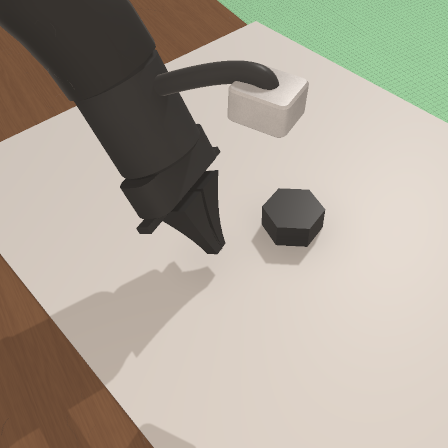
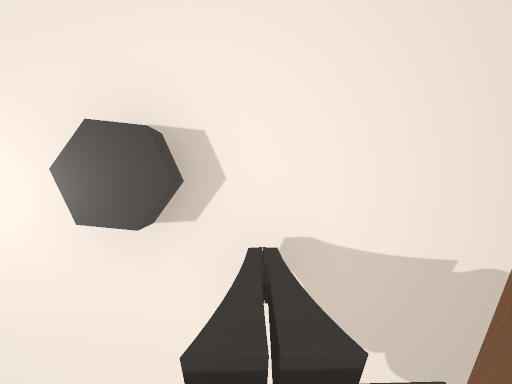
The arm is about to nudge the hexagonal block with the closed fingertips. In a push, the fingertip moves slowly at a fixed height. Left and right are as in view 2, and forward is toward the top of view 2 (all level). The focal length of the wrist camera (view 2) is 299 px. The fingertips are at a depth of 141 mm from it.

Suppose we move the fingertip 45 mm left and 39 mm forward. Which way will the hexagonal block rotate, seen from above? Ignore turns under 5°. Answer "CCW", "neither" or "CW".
CCW

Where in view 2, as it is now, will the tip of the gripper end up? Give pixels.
(164, 171)

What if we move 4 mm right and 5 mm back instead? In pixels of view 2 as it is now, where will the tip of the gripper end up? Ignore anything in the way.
(269, 265)

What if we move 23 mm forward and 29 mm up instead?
(266, 214)

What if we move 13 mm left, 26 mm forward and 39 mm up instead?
(230, 208)

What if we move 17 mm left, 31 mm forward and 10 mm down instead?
(227, 188)
